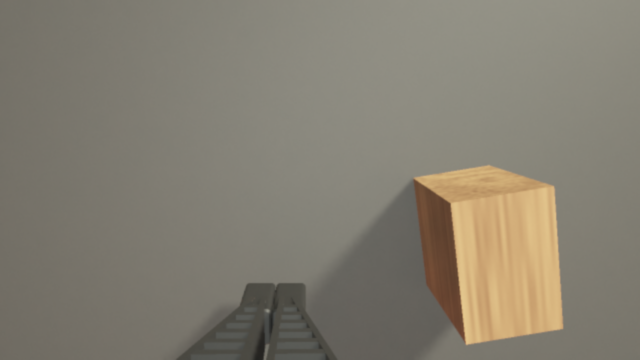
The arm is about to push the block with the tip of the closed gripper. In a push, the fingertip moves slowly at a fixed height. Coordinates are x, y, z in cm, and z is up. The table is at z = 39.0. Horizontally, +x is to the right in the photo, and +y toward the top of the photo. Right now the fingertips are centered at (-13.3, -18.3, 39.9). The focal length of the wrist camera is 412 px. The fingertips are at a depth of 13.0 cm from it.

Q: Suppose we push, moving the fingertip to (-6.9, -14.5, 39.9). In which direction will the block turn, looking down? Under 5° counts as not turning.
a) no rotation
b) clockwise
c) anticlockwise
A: b

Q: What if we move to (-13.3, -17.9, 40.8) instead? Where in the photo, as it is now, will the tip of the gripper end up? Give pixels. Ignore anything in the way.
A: (273, 298)

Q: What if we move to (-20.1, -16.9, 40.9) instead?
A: (30, 268)
